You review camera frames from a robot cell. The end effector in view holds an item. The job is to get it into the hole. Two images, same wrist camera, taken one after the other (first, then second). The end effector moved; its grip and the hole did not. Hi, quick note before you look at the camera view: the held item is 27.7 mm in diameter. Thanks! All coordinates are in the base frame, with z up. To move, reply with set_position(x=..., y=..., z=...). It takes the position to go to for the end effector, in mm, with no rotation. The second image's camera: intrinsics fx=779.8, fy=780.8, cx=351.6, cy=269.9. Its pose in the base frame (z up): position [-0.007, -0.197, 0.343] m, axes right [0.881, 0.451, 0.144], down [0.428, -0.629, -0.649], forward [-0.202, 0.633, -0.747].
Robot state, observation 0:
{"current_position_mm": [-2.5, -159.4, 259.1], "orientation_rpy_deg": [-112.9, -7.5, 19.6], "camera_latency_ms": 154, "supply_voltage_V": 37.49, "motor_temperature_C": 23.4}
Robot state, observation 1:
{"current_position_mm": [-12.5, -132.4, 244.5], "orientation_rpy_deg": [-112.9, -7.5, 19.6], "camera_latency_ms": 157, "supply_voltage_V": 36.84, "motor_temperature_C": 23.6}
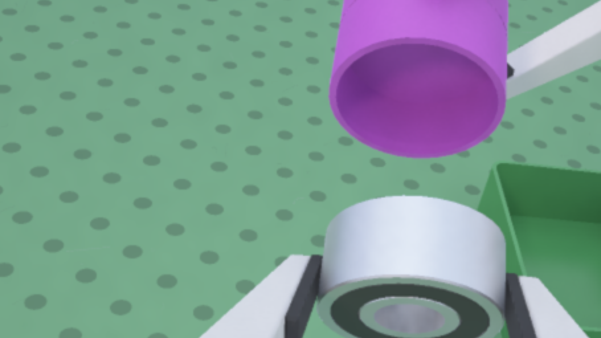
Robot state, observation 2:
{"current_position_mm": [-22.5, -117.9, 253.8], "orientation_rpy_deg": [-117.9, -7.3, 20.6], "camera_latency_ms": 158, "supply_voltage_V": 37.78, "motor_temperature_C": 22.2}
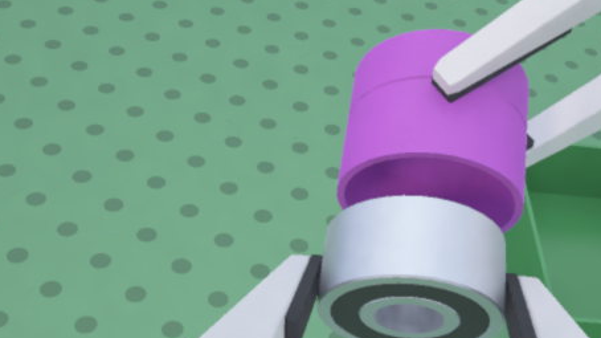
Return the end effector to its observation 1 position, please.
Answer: set_position(x=-12.5, y=-132.4, z=244.5)
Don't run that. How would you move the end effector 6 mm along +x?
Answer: set_position(x=-16.5, y=-117.9, z=253.8)
